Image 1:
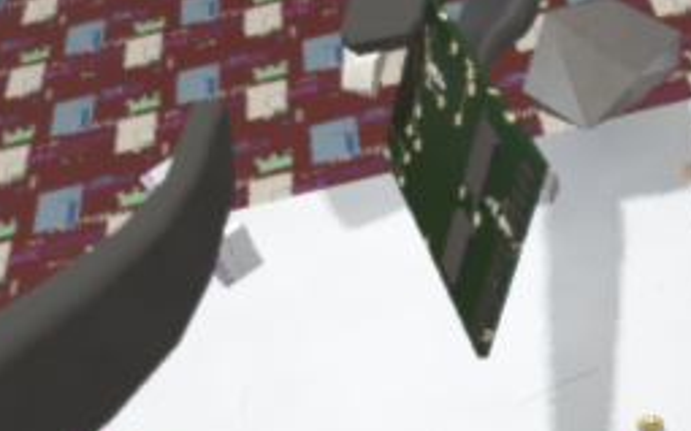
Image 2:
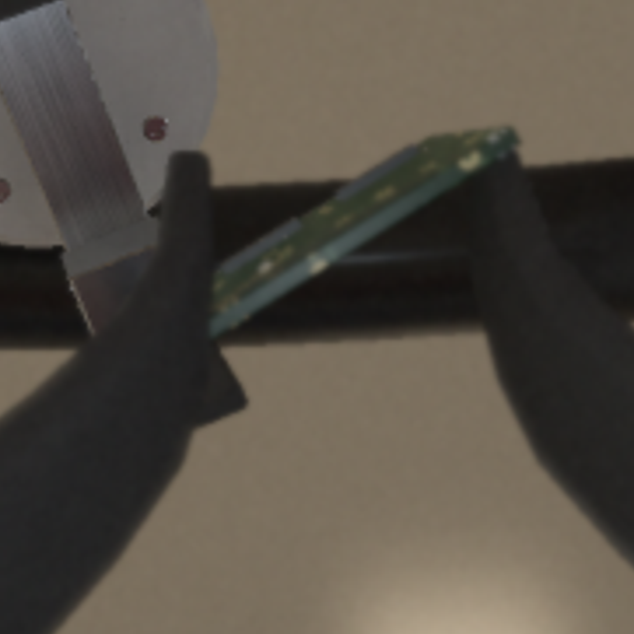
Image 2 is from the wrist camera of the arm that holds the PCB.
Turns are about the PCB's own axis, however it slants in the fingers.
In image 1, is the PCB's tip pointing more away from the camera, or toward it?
Toward

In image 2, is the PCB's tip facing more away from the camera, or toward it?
Away

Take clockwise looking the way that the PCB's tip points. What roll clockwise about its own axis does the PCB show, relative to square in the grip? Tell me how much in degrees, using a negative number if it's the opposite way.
-32
